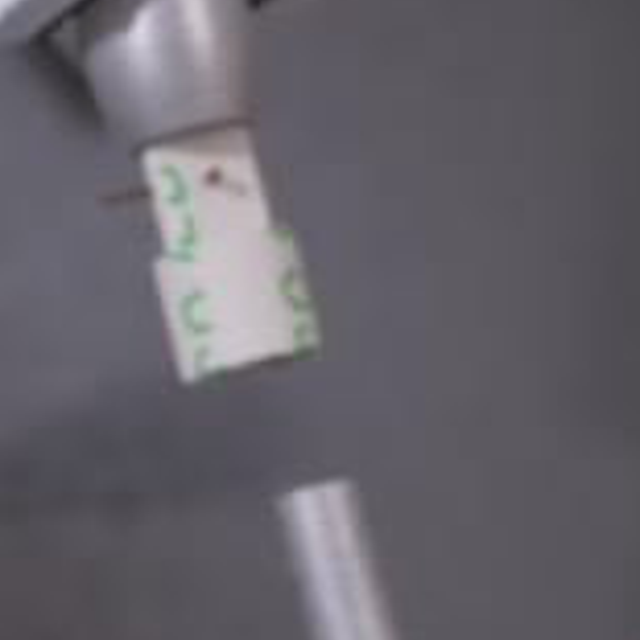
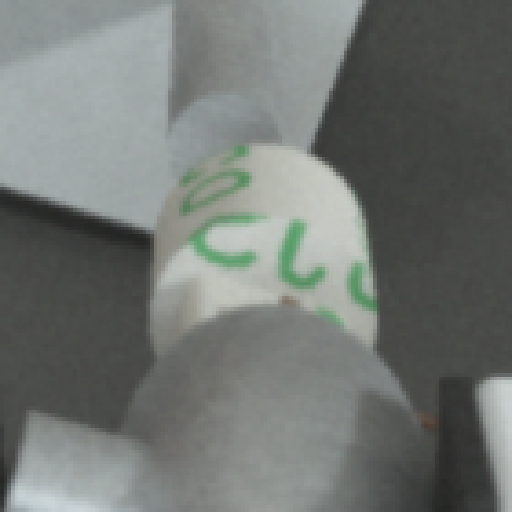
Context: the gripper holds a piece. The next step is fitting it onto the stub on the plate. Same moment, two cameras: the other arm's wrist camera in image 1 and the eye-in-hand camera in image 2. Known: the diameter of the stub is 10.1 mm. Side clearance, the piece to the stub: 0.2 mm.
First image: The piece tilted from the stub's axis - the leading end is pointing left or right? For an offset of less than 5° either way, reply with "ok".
ok
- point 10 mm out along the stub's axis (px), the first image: (293, 408)
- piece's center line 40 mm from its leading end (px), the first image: (171, 58)
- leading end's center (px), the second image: (259, 244)
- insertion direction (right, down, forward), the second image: [0.02, -0.52, 0.85]
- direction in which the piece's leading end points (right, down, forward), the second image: [0.02, -0.52, 0.85]
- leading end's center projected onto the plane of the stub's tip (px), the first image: (287, 496)
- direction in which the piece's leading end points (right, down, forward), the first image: [0.24, 0.96, -0.14]
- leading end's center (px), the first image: (253, 368)
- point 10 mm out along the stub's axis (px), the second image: (225, 193)
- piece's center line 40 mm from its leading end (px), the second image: (269, 477)
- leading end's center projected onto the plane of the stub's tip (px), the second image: (256, 172)
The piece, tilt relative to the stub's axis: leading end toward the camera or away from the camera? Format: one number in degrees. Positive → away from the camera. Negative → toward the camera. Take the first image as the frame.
0
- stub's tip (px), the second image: (224, 150)
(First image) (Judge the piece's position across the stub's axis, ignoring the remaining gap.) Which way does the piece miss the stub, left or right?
left
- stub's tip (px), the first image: (315, 489)
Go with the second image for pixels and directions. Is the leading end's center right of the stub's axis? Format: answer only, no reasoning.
yes
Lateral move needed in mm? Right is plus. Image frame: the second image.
-2.7 mm
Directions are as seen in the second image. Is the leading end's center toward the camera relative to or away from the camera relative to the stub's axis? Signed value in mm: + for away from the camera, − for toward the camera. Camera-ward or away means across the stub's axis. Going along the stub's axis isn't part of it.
2.1
